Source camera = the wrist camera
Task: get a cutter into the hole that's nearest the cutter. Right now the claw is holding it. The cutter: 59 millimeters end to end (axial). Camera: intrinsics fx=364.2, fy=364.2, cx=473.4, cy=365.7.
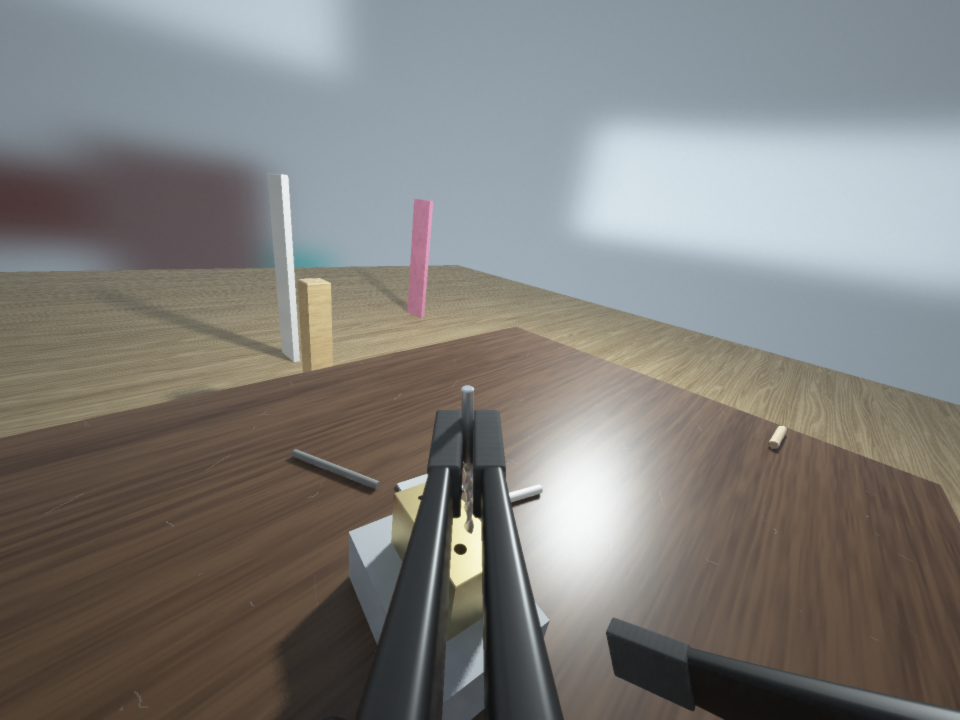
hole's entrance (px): [460, 549]
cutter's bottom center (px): [468, 530]
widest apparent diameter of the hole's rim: 14 px
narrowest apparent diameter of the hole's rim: 11 px
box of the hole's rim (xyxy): [453, 543, 467, 555]
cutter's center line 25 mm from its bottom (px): [468, 477]
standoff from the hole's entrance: 13.0 mm
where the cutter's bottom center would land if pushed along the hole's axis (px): [464, 556]
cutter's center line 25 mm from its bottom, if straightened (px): [478, 475]
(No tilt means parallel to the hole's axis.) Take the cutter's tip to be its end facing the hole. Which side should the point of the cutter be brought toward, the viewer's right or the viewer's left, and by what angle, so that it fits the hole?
The viewer's left, 7°
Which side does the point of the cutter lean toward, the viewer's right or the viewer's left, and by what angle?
The viewer's right, 7°
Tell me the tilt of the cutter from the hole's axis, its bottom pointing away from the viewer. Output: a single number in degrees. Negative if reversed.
4
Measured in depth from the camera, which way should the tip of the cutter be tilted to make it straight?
Toward the camera
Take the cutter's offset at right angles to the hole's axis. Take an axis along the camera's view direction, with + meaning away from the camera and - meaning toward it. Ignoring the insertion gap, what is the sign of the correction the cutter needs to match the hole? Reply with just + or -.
+
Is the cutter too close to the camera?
Yes.
